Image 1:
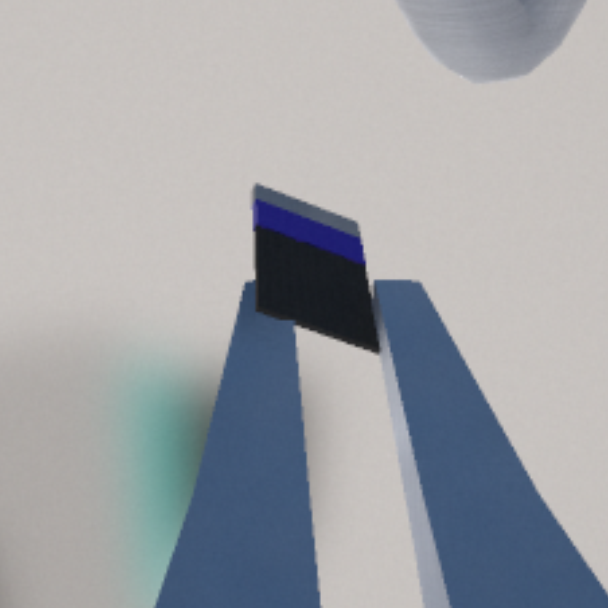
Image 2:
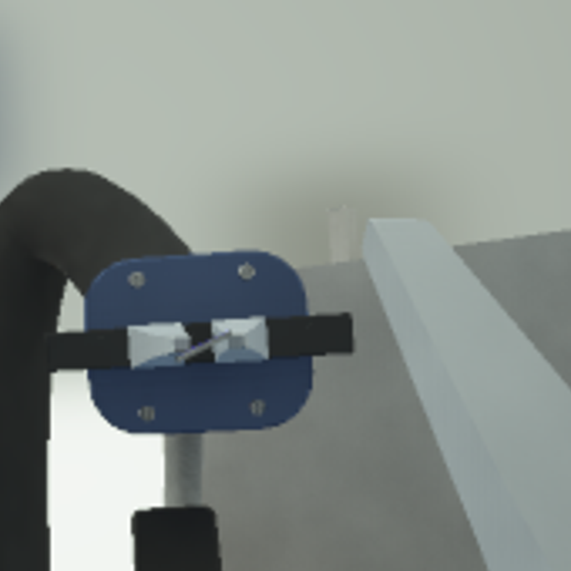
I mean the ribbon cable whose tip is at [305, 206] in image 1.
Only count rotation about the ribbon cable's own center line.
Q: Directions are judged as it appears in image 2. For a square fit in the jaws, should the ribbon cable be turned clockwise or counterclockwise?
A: Clockwise
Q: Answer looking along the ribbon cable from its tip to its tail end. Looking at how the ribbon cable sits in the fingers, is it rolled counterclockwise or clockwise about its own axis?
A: Counterclockwise
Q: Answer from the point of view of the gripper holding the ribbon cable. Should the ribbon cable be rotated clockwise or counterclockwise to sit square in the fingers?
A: Counterclockwise
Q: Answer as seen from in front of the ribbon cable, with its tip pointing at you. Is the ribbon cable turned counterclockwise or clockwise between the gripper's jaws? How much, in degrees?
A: Counterclockwise, 23°
